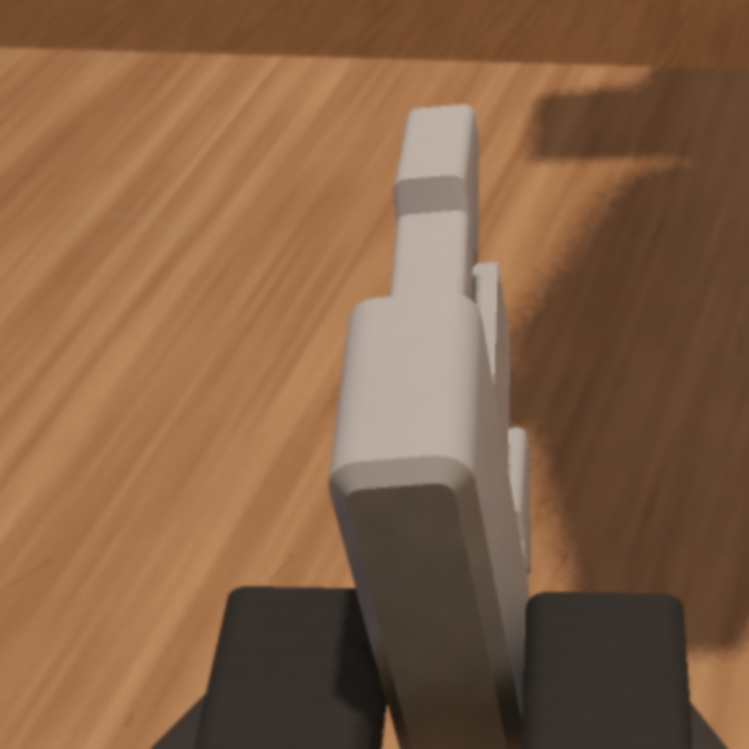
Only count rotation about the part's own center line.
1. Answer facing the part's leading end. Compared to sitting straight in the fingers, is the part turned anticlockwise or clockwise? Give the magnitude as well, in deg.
Clockwise, 7.2°

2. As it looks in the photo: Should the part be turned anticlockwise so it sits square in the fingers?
No
